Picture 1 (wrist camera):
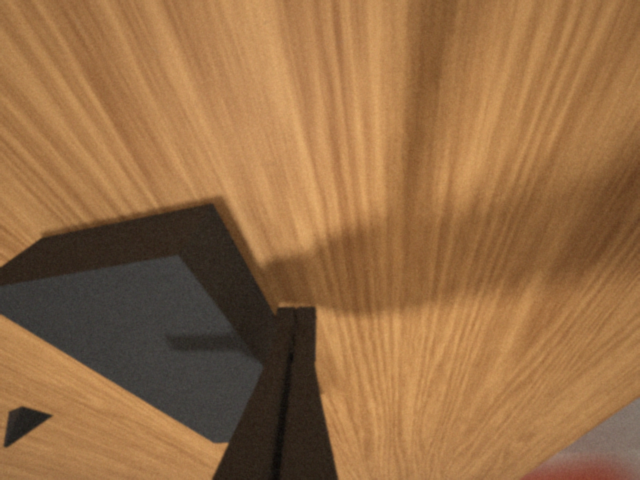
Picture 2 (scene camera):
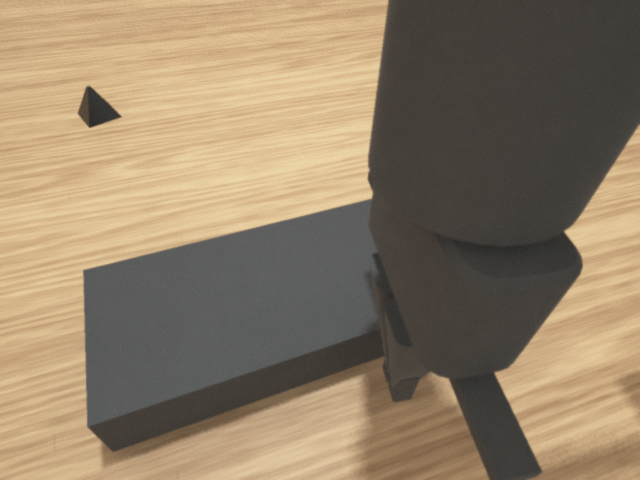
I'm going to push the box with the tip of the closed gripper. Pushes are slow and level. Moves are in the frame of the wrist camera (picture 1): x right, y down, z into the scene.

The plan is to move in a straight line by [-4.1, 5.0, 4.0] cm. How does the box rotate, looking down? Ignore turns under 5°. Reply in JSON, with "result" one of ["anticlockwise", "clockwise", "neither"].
{"result": "clockwise"}

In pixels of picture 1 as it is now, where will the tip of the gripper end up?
[243, 368]
